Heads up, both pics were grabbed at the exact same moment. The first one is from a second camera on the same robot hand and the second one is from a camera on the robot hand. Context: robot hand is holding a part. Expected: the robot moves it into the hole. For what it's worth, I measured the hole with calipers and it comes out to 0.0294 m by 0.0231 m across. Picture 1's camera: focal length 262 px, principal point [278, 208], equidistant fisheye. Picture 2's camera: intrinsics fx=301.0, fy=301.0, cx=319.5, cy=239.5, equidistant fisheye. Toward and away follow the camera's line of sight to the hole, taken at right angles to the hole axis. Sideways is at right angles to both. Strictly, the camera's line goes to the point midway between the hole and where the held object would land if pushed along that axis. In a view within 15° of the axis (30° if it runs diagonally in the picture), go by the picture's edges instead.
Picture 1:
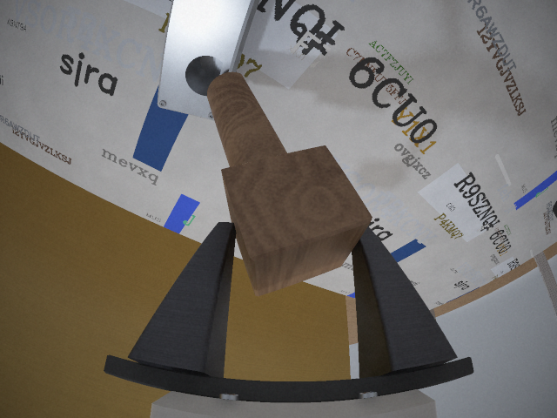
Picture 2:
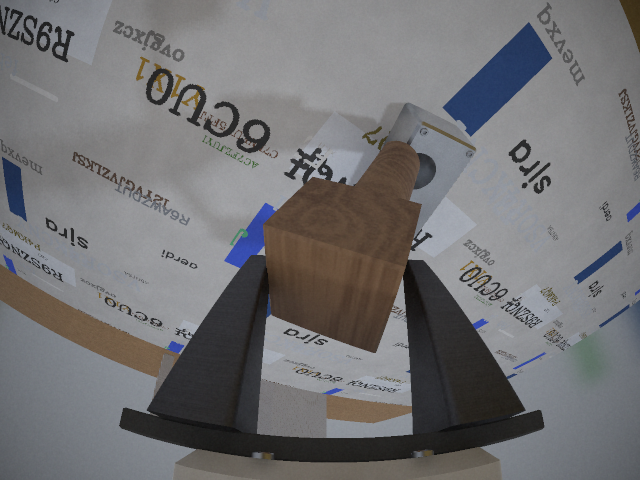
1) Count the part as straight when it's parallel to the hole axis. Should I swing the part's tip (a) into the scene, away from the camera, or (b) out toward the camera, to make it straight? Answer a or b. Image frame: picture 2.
b
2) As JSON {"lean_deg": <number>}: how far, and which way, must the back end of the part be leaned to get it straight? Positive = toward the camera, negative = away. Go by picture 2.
{"lean_deg": -19}
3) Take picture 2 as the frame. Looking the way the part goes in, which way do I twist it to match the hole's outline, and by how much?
Clockwise, 18°
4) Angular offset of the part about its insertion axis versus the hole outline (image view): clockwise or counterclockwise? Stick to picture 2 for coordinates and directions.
counterclockwise
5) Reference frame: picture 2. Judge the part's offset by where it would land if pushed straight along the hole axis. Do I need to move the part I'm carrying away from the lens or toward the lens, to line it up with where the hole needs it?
I need to move it away from the lens.
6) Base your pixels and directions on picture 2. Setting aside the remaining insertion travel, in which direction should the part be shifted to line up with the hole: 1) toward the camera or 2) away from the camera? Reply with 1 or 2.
2
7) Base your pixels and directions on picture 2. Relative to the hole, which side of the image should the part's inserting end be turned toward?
Left
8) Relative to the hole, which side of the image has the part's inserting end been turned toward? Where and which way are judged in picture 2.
Right
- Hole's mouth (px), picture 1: [206, 76]
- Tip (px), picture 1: [229, 92]
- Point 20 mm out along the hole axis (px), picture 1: [197, 88]
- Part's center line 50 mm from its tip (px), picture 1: [251, 139]
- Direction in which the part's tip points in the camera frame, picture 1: [-0.35, -0.79, 0.51]
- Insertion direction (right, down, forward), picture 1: [0.04, -0.75, 0.66]
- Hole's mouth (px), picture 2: [415, 171]
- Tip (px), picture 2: [396, 163]
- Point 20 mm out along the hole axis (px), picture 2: [423, 189]
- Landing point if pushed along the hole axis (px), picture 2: [394, 158]
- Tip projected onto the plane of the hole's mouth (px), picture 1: [231, 88]
